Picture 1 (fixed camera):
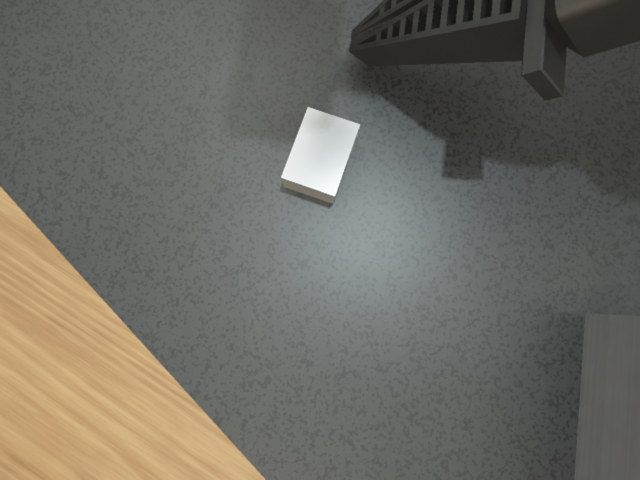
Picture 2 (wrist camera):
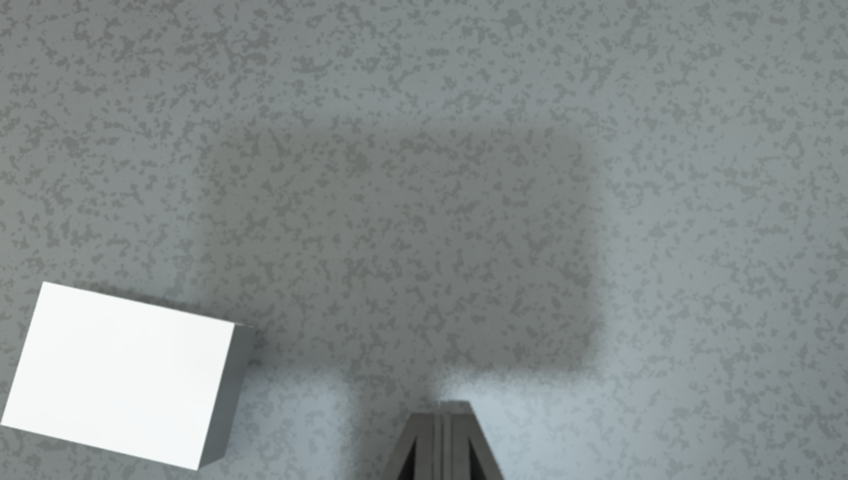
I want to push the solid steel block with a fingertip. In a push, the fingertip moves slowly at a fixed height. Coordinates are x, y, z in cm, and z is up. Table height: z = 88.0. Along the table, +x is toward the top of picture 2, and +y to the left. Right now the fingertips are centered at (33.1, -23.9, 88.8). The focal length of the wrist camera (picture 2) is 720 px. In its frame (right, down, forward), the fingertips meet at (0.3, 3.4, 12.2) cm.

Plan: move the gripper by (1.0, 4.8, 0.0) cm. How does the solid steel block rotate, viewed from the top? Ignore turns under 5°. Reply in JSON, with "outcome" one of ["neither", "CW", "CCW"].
{"outcome": "neither"}

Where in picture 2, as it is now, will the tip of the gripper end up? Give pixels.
(167, 381)

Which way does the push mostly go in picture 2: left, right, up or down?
left

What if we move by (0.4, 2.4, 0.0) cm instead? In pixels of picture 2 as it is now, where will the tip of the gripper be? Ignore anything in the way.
(300, 420)

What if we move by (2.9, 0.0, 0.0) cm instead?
(441, 273)
